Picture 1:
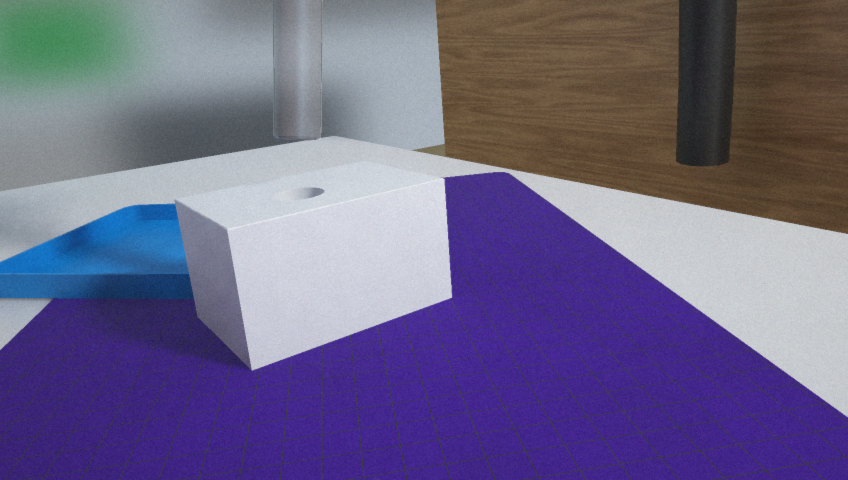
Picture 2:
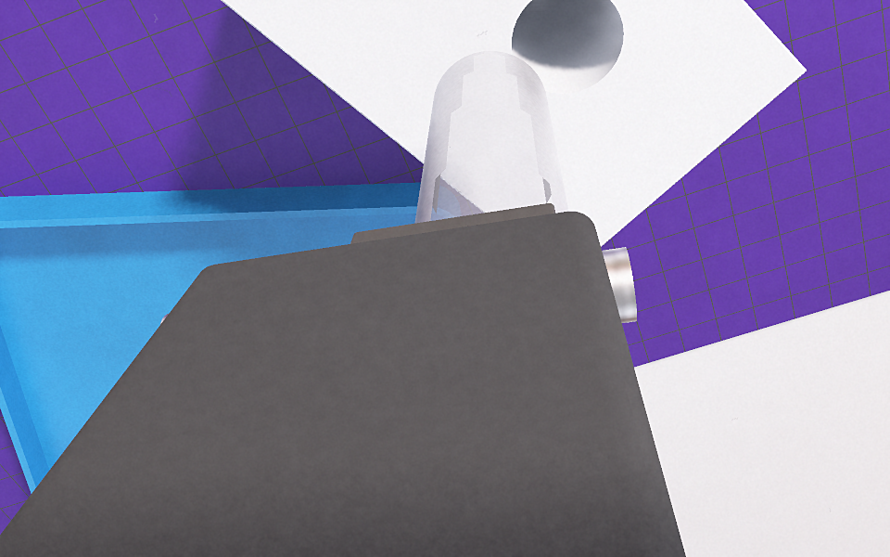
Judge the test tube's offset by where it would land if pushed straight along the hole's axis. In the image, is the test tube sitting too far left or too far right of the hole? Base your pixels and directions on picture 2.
Left
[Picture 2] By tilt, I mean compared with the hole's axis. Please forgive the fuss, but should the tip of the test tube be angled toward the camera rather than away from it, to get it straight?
Yes
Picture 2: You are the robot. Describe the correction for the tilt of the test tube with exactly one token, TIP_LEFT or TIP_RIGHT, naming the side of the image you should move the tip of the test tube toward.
TIP_LEFT
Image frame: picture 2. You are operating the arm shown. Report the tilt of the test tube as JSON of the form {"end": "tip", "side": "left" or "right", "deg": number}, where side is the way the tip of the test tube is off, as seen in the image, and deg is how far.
{"end": "tip", "side": "right", "deg": 2}
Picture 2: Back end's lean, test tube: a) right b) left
b
